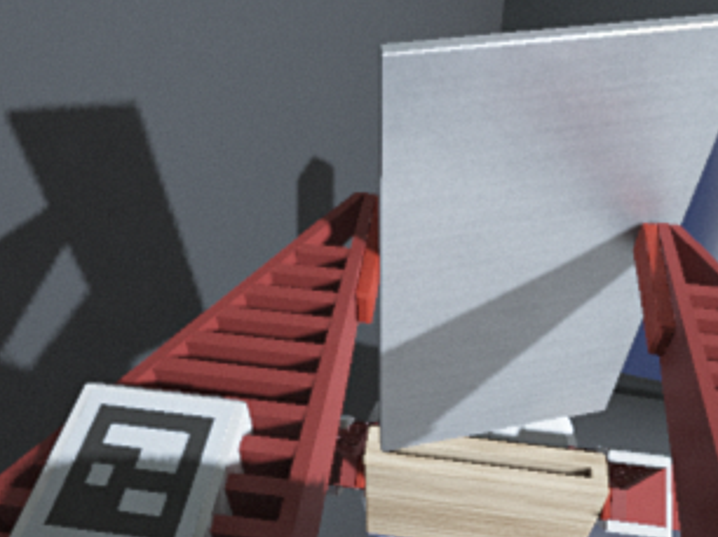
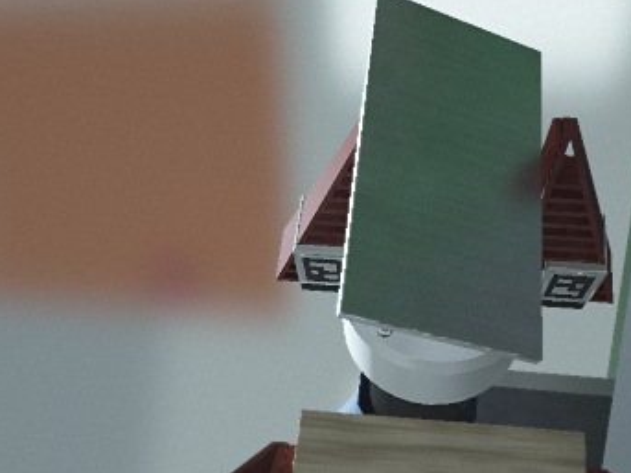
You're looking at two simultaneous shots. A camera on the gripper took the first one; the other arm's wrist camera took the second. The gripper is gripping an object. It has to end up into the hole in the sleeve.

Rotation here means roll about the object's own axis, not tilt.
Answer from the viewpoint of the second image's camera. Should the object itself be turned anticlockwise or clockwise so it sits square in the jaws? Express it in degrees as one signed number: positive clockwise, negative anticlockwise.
-18

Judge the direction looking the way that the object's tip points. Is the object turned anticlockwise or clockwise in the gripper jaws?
Anticlockwise
